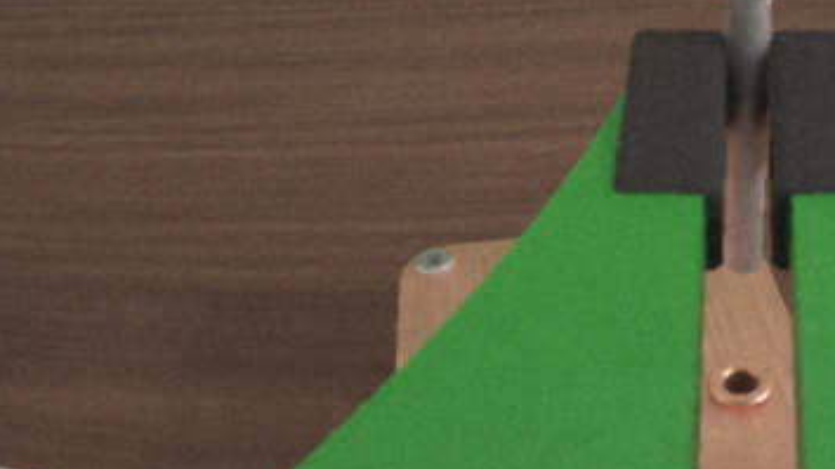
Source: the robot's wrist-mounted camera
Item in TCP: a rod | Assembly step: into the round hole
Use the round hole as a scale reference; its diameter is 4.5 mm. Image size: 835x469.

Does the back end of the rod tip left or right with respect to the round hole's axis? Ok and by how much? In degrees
Right, 1°

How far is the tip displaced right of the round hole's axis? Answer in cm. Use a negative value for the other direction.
0.04

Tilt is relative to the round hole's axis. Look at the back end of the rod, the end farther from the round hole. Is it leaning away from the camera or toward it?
Toward it

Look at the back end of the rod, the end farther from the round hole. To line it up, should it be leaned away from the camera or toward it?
Away

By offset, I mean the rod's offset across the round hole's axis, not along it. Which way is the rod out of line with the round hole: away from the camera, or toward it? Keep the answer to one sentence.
It is out of line toward the camera.

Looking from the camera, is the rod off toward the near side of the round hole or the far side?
Near side

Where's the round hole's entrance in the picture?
(740, 380)

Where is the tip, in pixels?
(743, 263)

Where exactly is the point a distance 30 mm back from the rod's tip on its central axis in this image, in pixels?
(748, 38)

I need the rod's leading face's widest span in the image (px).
37 px

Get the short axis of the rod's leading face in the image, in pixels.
24 px

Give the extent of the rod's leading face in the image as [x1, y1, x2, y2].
[724, 251, 761, 275]

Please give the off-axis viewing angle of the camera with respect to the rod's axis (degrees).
49°

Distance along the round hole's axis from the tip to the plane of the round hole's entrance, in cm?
2.28 cm

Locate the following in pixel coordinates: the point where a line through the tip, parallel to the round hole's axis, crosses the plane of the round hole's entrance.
(743, 396)

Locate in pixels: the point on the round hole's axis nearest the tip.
(739, 248)
